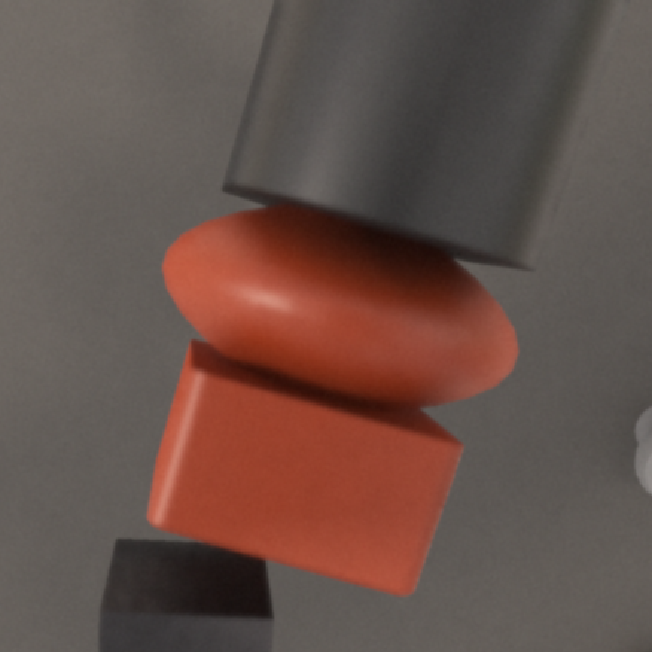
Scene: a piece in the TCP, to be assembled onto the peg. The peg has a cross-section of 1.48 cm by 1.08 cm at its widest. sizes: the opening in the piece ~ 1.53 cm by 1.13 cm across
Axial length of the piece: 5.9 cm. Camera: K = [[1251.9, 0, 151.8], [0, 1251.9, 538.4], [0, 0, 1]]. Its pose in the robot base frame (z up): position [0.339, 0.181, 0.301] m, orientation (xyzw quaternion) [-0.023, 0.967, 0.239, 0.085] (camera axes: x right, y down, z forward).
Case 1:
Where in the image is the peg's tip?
(188, 575)
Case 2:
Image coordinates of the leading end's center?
(270, 523)
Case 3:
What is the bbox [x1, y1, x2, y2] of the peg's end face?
[99, 538, 273, 619]
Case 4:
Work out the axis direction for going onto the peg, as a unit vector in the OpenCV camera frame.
[-0.03, 0.95, 0.31]
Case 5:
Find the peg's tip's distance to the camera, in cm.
8.4 cm
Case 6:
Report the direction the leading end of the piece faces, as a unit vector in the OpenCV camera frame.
[-0.27, 0.93, 0.24]
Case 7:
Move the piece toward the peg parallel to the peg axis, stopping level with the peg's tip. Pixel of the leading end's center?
(266, 578)
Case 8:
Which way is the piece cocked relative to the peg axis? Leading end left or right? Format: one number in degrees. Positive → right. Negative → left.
-13
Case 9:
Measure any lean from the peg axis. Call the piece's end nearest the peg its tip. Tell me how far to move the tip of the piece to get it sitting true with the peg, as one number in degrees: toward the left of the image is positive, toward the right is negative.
-13°
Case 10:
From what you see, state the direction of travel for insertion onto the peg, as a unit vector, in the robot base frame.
[0.00, 0.98, 0.17]
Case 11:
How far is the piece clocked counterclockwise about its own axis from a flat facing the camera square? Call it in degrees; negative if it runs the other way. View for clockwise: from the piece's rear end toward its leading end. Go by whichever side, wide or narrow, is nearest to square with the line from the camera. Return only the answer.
7
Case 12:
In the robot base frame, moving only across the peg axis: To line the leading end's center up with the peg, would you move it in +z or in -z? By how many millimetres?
+z, 0.9 mm
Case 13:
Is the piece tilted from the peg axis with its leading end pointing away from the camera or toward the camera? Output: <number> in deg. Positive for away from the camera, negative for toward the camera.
-4
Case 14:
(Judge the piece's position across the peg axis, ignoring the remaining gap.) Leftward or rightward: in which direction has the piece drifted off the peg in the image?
Rightward
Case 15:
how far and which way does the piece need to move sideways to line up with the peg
5.3 mm left
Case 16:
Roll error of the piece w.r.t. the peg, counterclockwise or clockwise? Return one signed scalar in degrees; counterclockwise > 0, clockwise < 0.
0
